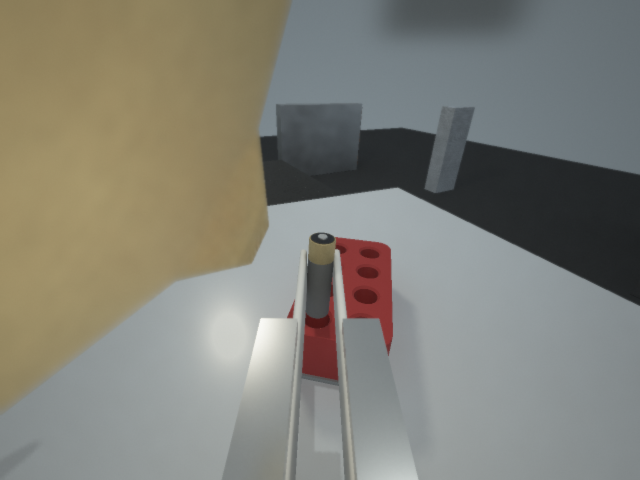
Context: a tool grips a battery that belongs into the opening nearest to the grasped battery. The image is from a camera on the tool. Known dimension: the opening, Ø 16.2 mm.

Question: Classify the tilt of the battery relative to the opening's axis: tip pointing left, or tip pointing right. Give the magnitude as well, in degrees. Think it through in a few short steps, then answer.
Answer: Tip at (317, 310)
50 mm back along its center line: (322, 238)
If it were straight, that would be at (319, 238)
The difference has a component of 3.6 px right
At about 1.9 px/mm, that's 3.6 / 1.9 = 1.9 mm
Its back end leans asin(1.9 / 50) = 2° that way, so its tip points left
Answer: 2° left
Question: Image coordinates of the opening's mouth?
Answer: (316, 316)
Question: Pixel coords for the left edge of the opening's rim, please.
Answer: (303, 316)
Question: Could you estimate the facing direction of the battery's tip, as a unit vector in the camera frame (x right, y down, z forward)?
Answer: [-0.06, 0.88, 0.47]
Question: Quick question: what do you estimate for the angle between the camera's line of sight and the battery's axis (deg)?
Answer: 48
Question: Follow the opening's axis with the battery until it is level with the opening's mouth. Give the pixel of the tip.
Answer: (316, 316)
